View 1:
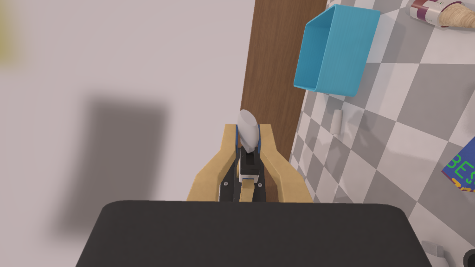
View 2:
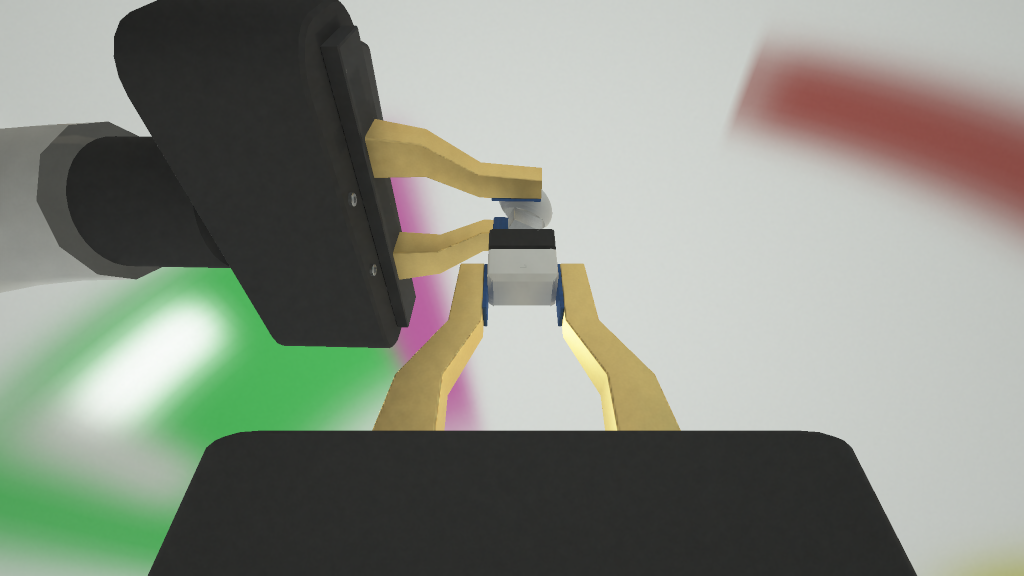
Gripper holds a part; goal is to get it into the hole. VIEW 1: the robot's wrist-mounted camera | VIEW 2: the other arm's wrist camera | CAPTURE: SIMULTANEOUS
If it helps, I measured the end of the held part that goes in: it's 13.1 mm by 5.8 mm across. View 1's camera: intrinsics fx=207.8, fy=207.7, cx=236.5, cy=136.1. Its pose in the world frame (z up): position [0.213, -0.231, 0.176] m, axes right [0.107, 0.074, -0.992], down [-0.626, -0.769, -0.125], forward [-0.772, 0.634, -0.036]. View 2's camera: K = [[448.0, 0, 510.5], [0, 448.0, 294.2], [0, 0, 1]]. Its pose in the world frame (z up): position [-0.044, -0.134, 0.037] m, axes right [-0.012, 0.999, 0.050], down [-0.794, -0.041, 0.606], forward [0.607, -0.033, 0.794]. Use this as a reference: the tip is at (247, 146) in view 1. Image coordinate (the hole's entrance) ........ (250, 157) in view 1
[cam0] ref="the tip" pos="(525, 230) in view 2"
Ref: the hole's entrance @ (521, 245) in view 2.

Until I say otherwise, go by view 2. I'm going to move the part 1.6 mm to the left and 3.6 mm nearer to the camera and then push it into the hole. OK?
Not yet. Swing the part's tail end 4° nearer to the camera, pivoting on its tip. Roll it 27° clockwise, as seen from its tail end. Then make that move, and guide it straight in.

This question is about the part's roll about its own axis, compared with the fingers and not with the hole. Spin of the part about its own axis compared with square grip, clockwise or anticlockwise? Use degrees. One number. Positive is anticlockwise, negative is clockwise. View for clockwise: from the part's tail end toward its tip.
27
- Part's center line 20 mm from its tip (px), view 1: (247, 128)
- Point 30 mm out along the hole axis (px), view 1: (254, 133)
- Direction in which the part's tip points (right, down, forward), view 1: [0.02, 0.66, 0.75]
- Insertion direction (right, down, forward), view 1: [-0.04, 0.64, 0.77]
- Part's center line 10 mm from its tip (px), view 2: (525, 215)
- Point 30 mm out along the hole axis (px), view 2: (520, 195)
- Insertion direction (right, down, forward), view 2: [0.00, 0.75, -0.66]
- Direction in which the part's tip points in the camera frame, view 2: [-0.03, 0.71, -0.70]
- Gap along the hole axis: 12.2 mm
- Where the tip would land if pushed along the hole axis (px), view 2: (525, 252)
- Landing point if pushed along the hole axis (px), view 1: (246, 155)

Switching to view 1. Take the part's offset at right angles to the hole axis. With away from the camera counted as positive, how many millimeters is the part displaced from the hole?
1.2 mm
